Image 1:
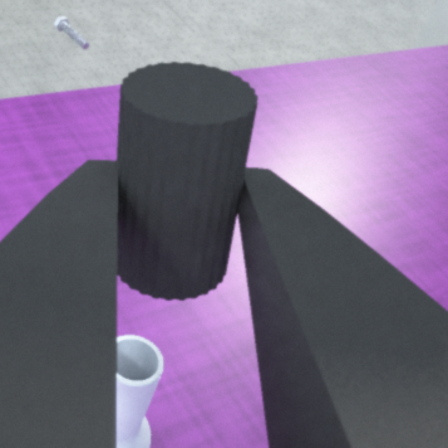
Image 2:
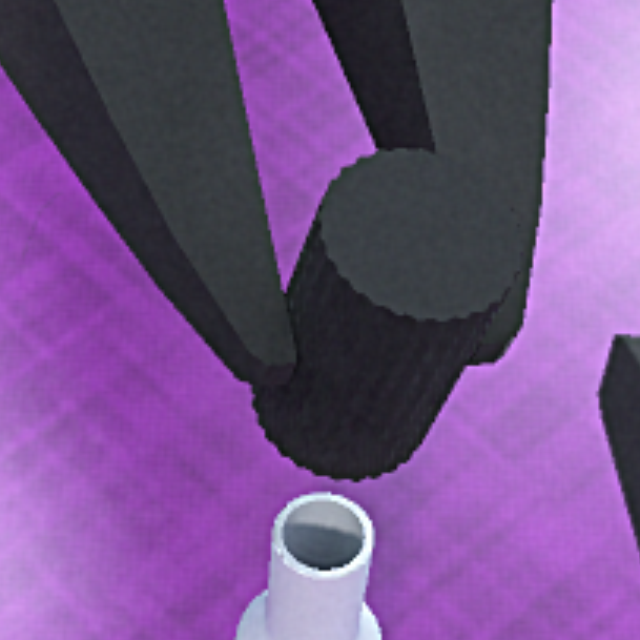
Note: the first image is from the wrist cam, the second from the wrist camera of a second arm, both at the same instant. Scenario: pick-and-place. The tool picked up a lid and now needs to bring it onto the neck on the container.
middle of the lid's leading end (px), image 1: [169, 261]
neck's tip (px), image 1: [134, 359]
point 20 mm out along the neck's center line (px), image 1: [160, 283]
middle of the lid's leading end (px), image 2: [339, 401]
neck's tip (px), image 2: [323, 534]
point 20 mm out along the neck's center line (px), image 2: [337, 428]
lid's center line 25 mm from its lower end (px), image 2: [411, 252]
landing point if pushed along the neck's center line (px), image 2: [322, 536]
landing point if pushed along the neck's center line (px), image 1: [135, 358]
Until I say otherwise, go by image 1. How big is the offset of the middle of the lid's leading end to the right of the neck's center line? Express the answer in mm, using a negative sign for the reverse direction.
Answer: 0.1
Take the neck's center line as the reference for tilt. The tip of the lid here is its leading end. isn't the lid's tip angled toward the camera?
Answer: yes
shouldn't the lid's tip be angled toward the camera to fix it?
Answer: no
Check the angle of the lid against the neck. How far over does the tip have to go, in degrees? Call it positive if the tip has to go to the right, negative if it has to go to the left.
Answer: -10°
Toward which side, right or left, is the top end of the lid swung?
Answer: left
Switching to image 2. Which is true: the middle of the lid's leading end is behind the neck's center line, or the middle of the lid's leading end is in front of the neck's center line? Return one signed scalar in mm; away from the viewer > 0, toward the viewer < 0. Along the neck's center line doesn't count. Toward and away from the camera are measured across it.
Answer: -0.2
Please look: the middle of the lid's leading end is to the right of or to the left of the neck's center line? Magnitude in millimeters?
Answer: left, 0.1 mm
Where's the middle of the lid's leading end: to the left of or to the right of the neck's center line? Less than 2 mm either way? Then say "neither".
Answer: neither
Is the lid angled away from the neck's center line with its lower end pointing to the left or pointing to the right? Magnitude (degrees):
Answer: left, 10°
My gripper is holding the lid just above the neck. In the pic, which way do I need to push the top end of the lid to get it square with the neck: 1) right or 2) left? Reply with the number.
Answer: 2
